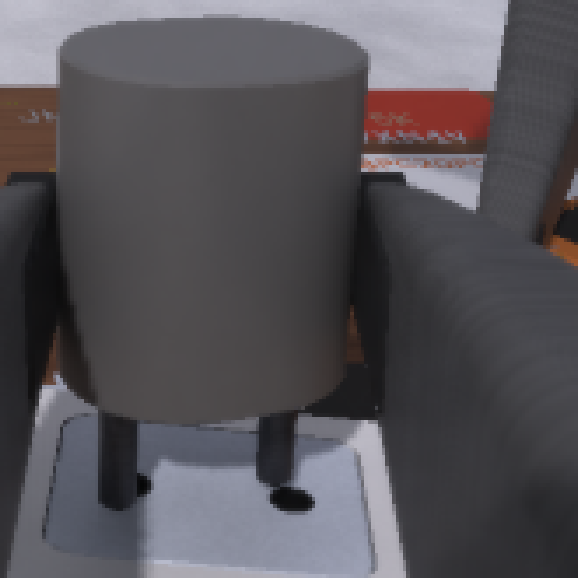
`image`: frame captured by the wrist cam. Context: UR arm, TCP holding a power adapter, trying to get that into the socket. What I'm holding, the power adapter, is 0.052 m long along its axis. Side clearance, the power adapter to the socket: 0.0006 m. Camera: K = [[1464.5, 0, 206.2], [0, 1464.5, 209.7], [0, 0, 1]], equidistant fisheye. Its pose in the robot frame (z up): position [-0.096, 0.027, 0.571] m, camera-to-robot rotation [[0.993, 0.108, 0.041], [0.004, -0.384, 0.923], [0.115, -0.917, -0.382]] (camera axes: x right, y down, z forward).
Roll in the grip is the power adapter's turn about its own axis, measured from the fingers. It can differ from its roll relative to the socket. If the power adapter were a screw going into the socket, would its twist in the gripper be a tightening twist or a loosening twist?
It would be a loosening twist of 20 degrees.
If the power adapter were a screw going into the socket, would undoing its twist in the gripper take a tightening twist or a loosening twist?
It would take a tightening twist of 20 degrees.
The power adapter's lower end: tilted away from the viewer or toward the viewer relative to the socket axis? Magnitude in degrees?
Toward, 2°
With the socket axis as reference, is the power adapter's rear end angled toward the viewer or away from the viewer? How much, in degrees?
Away, 2°
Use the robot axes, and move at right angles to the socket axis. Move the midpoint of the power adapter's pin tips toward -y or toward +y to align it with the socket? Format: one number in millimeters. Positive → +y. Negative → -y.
+2
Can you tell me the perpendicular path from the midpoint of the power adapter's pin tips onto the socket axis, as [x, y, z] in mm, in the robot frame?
[1.8, 2.2, 0.0]
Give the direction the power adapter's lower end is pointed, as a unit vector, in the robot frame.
[0.08, -0.04, -1.00]
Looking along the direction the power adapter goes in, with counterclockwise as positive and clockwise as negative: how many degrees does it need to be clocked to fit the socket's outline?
-20°
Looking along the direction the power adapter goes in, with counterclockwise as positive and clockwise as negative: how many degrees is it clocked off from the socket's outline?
20°
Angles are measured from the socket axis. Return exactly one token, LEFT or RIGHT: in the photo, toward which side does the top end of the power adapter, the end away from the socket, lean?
LEFT
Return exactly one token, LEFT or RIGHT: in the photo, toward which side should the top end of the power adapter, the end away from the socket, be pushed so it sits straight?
RIGHT
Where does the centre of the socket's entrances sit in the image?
(210, 492)
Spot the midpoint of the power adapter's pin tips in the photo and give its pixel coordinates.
(196, 491)
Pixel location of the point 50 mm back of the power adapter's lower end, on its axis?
(214, 65)
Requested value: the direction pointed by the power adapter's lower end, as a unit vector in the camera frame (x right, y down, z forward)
[-0.04, 0.94, 0.35]
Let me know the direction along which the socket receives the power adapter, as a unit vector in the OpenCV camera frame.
[-0.12, 0.92, 0.38]
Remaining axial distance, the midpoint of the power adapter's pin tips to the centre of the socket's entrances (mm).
1 mm
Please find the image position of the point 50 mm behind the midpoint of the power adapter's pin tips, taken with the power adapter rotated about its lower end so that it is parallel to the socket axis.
(253, 73)
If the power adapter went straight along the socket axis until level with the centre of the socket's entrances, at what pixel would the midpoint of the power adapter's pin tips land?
(195, 501)
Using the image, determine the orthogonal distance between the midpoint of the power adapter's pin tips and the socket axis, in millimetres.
3 mm
